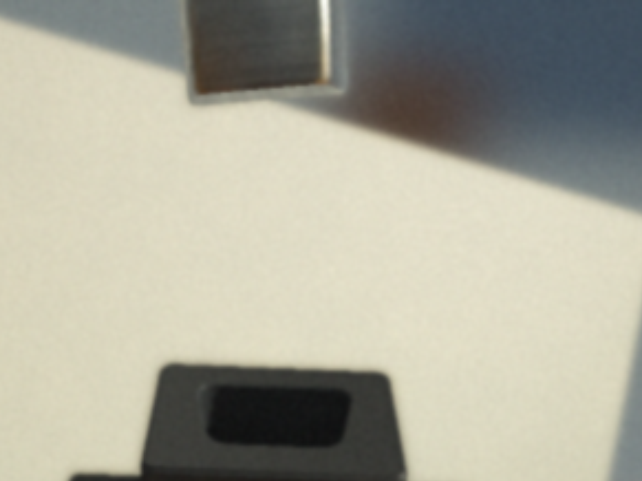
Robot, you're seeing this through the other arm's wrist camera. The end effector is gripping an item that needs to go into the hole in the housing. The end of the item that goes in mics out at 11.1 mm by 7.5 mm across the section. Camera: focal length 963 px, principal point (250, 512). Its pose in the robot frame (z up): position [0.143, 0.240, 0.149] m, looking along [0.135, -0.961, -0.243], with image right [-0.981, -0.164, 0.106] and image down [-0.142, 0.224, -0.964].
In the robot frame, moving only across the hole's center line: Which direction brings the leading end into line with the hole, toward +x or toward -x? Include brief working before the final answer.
Move to the right ≈ 1.8 mm, along [-0.99, -0.15, 0.06]
Move away from the viewer ≈ -1.4 mm, along [0.16, -0.90, 0.40]
x: 1.8 × -0.99 + -1.4 × 0.16 = -2.0 mm
So: -x
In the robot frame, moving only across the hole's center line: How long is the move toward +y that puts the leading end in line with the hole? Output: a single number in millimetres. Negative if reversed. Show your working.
Move to the right ≈ 1.8 mm, along [-0.99, -0.15, 0.06]
Move away from the viewer ≈ -1.4 mm, along [0.16, -0.90, 0.40]
y: 1.8 × -0.15 + -1.4 × -0.9 = 1.0 mm
So: 1.0
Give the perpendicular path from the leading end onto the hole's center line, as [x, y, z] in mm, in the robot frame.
[-2.0, 1.0, -0.4]
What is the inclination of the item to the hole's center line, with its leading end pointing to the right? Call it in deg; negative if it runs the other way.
6
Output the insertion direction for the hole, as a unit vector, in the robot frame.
[0.00, -0.40, -0.91]
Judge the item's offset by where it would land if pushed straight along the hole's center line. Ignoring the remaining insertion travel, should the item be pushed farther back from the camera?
No.
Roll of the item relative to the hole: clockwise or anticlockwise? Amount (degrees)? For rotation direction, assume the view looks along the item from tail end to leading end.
3° clockwise
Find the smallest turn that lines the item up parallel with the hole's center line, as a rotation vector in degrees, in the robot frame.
[-19, -9, 4]
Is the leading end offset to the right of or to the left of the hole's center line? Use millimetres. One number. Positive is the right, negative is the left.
-1.8
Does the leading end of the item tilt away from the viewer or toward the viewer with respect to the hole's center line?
Toward
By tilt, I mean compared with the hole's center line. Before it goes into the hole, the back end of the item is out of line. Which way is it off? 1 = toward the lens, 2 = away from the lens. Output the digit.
2
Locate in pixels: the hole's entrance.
(274, 414)
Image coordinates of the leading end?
(264, 95)
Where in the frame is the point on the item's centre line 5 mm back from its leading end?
(259, 11)
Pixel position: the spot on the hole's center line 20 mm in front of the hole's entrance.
(288, 157)
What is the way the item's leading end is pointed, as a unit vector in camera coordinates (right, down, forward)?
[0.07, 0.95, 0.30]
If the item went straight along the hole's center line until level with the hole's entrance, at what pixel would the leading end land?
(253, 404)
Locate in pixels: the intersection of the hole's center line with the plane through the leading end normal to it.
(291, 102)
